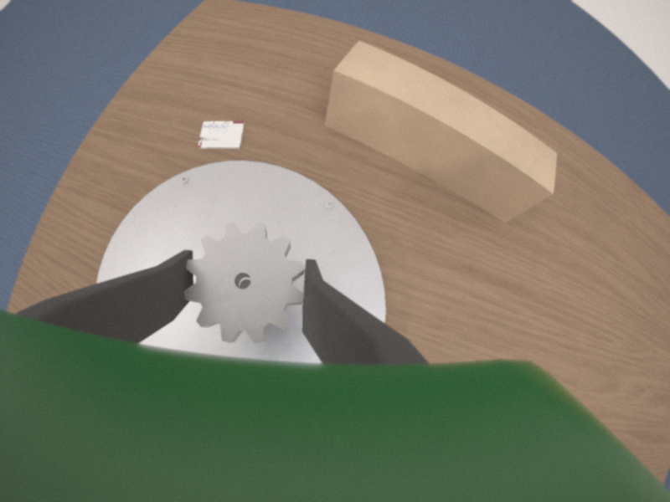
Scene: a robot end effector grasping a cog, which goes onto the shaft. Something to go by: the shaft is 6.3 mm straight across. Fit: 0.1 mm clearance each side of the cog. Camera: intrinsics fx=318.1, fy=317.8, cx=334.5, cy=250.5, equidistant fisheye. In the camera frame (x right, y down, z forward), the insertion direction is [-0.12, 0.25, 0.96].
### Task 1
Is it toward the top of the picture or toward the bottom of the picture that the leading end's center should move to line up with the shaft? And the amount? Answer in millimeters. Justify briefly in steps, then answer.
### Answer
Leading end at (246, 284), shaft at (246, 286)
Gap along the axis ≈ 5.5 mm
Pushed straight on, it lands at (248, 286)
Its miss has a component of 0.4 px toward the bottom of the picture
Scale that way ≈ 2.27 px/mm
Offset = 0.4 / 2.27 = 0.2 mm
=> Up, 0.2 mm
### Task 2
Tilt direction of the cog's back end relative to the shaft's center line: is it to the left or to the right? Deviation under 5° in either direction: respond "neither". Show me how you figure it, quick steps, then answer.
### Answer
Leading end at (246, 284)
10 mm back along its center line: (242, 281)
If it were straight, that would be at (242, 281)
The difference has a component of 0.0 px to the right
At about 2.51 px/mm, that's 0.0 / 2.51 = 0.0 mm
Its back end leans asin(0.0 / 10) = 0° that way
=> neither
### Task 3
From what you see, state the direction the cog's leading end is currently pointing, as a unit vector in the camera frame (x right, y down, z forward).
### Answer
[-0.12, 0.25, 0.96]
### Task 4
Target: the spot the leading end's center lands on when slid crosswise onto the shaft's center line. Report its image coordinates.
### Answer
(244, 284)
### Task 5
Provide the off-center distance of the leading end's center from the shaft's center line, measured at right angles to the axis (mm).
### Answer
1.0 mm
